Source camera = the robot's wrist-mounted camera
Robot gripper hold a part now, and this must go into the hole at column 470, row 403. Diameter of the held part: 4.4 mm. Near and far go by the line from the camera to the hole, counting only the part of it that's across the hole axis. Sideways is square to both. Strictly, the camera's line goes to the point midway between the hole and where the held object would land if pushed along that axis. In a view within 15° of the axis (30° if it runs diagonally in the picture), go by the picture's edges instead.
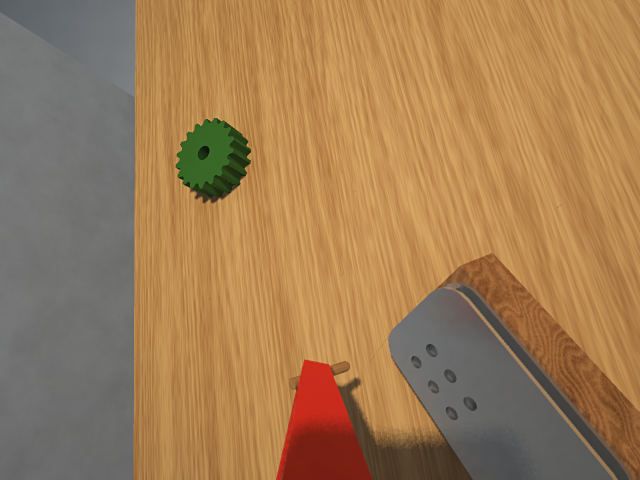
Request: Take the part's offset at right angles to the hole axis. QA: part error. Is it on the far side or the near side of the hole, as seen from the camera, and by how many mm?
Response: Far side, 16.4 mm

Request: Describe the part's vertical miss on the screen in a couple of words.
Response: Too far up

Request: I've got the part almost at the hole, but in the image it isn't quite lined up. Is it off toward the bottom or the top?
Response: top

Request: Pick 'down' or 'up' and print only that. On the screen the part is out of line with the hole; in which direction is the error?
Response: up

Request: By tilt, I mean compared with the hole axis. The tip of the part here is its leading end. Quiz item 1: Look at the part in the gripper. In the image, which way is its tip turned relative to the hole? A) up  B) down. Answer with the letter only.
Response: B

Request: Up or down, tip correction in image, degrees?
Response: Up 5°

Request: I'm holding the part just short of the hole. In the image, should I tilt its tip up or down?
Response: Up

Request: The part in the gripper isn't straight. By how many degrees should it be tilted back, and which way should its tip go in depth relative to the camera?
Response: 9°, tip toward the camera

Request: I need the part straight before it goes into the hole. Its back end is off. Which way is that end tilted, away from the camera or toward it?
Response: Toward the camera.
